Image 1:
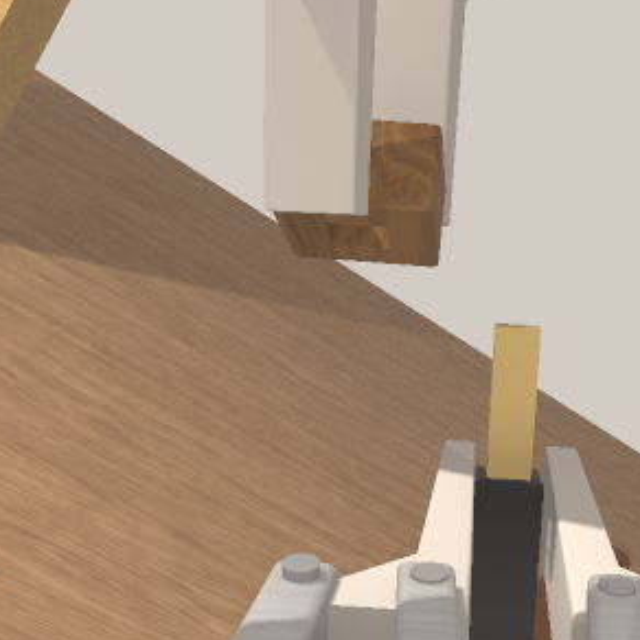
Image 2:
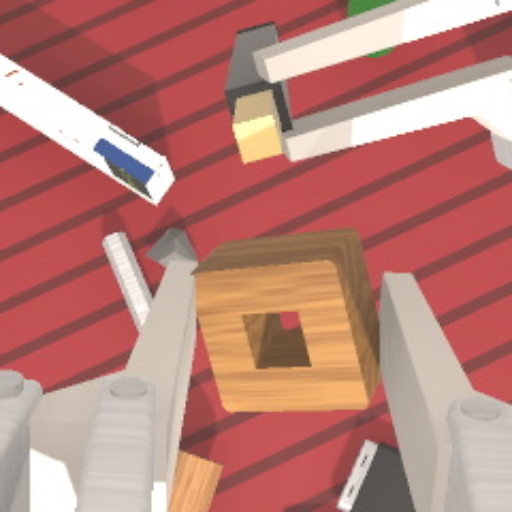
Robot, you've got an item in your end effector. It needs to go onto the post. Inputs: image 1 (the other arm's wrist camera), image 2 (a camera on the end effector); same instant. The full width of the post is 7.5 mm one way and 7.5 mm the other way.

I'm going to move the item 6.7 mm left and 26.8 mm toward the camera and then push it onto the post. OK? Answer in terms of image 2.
No. Tilt the item's rear end 20° right and 3° toward the camera, pivoting on its leading end. Then make that move, and guide it straight on.

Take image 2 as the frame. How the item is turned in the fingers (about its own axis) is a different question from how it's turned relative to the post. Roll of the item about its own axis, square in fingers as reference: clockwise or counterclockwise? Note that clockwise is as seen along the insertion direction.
Counterclockwise

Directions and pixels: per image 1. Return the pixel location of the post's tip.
[517, 325]

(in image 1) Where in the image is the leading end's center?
[358, 236]

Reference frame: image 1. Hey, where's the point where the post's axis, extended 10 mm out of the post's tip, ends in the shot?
[521, 266]

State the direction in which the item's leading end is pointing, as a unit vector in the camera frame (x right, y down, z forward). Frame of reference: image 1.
[-0.09, 0.97, -0.21]

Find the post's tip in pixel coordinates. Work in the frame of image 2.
[257, 139]

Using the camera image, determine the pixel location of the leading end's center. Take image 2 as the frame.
[302, 302]

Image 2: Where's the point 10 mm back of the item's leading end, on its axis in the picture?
[284, 328]

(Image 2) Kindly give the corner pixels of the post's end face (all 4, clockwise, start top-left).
[232, 125], [272, 114], [282, 153], [243, 163]

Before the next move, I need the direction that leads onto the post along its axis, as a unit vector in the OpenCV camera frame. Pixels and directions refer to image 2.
[0.05, -0.28, 0.96]

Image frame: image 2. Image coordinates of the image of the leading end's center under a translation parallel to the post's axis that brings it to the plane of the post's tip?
[300, 274]

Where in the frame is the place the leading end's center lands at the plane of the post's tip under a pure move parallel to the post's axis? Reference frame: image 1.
[354, 316]

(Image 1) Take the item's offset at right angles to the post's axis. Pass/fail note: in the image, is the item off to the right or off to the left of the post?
Off to the left

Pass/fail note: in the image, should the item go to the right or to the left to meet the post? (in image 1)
To the right
